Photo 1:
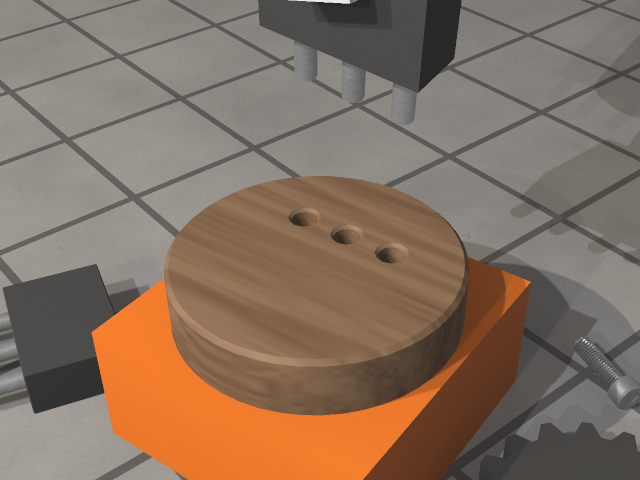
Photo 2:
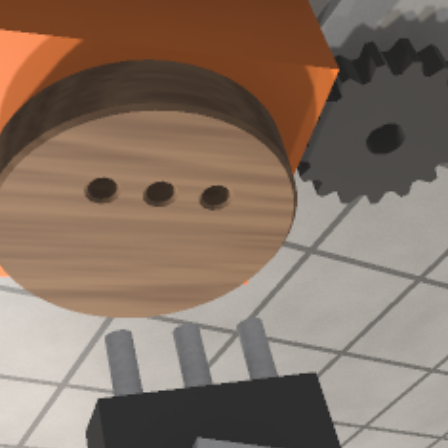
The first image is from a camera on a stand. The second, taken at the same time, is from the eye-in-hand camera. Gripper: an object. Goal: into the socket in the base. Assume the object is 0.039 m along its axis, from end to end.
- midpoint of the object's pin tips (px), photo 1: (353, 95)
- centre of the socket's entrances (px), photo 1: (347, 234)
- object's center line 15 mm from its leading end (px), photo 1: (355, 33)
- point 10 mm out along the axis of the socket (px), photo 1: (347, 197)
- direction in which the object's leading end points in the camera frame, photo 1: [0.00, 0.68, 0.73]
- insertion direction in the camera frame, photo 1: [0.02, 0.80, 0.60]
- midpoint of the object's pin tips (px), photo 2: (185, 329)
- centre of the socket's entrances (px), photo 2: (160, 194)
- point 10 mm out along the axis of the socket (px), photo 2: (166, 230)
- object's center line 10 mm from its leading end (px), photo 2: (198, 383)
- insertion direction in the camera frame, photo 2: [-0.16, -0.70, 0.69]
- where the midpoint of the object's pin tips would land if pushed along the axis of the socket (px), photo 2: (163, 189)
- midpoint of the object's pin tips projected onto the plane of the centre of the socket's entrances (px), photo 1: (351, 231)
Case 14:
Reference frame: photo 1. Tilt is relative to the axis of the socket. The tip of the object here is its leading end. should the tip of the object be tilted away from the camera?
no
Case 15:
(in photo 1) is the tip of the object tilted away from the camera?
yes
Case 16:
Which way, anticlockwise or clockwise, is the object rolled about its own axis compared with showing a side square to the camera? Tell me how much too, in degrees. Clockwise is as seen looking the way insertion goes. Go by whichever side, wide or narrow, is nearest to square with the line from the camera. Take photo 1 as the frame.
clockwise, 33 degrees
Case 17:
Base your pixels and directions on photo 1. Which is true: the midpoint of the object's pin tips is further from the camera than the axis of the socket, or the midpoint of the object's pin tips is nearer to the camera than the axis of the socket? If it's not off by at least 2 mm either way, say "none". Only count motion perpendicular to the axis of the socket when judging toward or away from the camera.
none
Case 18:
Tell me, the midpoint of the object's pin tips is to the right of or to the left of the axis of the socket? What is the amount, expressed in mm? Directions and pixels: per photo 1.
right, 1 mm
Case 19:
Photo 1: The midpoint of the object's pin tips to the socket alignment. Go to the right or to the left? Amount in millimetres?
left, 1 mm
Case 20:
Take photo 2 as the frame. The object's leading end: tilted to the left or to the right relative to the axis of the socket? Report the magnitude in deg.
left, 4 degrees
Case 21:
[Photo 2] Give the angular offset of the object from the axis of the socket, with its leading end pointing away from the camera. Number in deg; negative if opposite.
-9
